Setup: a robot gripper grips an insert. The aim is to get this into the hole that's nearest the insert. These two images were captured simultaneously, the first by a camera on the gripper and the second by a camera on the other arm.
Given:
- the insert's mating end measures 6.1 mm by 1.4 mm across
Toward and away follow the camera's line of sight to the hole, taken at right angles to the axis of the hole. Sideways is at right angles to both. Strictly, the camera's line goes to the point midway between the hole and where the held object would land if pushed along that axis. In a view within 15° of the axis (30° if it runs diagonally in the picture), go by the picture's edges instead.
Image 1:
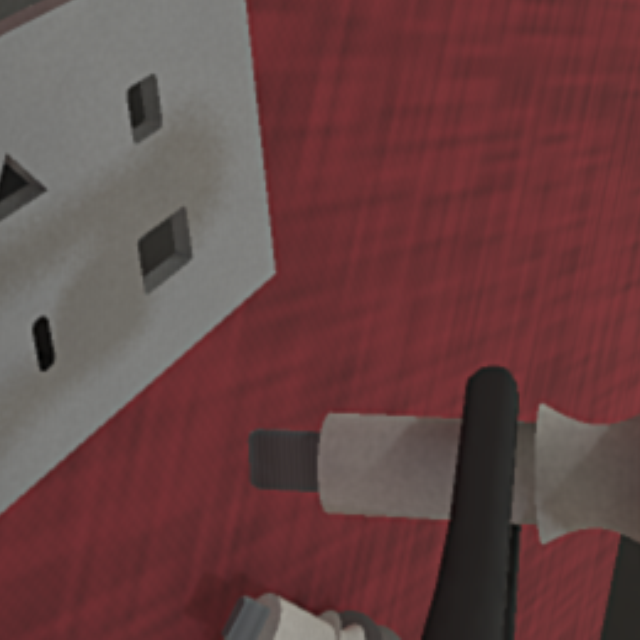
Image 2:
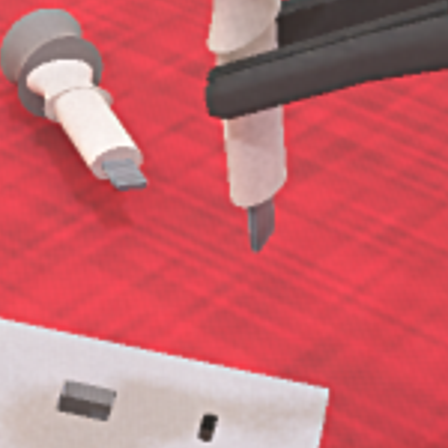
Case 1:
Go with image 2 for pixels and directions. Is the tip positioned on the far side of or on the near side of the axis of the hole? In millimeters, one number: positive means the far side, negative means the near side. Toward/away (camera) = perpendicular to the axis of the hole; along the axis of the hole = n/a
3.1
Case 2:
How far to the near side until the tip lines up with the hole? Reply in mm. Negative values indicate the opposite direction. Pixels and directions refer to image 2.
3.1
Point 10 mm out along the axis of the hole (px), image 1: [112, 373]
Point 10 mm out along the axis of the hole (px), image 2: [224, 369]
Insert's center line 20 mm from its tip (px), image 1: [446, 468]
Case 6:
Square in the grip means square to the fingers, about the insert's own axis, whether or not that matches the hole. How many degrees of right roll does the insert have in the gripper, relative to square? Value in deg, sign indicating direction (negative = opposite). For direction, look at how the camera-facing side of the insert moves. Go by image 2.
-16.2
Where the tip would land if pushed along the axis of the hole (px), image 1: [46, 368]
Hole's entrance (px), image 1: [43, 343]
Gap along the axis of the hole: 28.4 mm
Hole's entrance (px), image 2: [207, 427]
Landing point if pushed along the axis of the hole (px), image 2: [212, 415]
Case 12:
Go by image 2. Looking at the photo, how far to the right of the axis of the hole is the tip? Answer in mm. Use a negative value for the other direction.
0.2
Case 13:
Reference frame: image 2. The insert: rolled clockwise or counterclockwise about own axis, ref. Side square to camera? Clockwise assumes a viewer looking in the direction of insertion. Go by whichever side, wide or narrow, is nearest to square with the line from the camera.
Clockwise
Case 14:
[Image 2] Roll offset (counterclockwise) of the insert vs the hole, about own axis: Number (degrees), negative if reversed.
-15.5
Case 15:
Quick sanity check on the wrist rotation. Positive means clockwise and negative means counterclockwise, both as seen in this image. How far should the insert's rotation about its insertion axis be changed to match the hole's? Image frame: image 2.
-15.5°
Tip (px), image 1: [251, 458]
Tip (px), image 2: [263, 240]
